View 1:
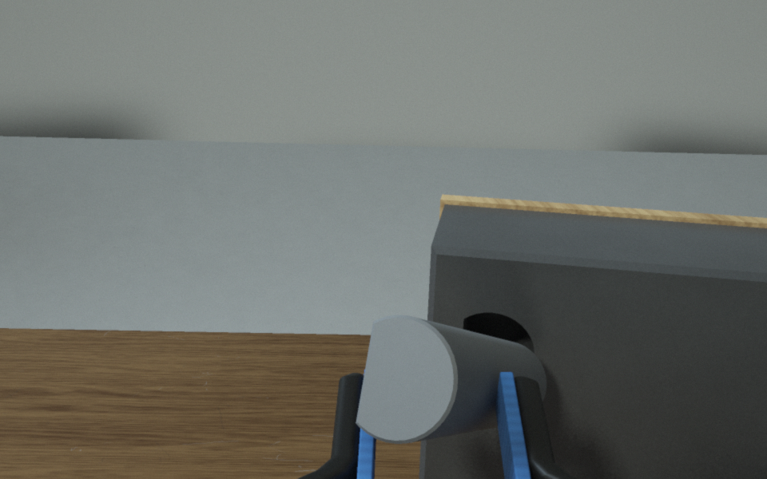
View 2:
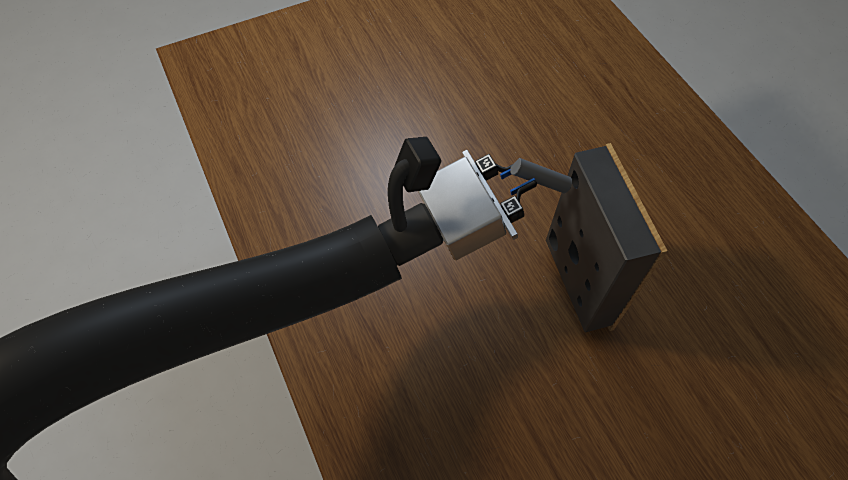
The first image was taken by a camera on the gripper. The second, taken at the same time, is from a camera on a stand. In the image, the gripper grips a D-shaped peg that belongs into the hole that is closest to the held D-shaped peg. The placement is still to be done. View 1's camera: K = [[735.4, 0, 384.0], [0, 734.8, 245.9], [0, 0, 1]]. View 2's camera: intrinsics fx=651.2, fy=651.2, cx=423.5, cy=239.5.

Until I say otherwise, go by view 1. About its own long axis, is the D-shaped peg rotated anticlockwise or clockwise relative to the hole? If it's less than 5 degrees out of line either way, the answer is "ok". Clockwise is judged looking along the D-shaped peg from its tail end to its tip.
ok
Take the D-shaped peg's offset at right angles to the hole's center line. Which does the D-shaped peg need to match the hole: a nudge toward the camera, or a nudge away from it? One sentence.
It needs a nudge toward the camera.
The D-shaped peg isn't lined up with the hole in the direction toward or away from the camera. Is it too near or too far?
Too far
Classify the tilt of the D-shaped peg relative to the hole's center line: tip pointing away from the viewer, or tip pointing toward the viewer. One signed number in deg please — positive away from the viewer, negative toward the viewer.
29
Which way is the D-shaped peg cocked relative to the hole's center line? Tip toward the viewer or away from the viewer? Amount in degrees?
Away, 29 degrees
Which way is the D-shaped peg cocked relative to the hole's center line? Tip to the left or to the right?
Right
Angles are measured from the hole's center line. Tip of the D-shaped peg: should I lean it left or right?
Left.
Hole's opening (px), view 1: (489, 353)
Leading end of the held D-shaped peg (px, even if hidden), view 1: (505, 382)
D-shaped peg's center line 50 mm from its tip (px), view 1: (429, 379)
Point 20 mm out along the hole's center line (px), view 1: (485, 397)
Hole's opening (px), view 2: (574, 178)
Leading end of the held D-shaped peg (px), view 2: (566, 185)
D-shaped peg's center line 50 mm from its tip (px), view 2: (527, 170)
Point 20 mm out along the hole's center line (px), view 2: (556, 183)
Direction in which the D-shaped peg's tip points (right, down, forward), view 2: [0.88, 0.26, 0.39]
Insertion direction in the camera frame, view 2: [0.96, -0.23, 0.14]
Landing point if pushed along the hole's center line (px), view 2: (575, 183)
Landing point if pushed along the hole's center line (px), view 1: (506, 361)
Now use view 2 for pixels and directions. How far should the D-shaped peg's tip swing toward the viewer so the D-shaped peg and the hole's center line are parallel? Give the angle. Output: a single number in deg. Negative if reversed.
17
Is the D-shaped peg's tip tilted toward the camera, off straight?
No.
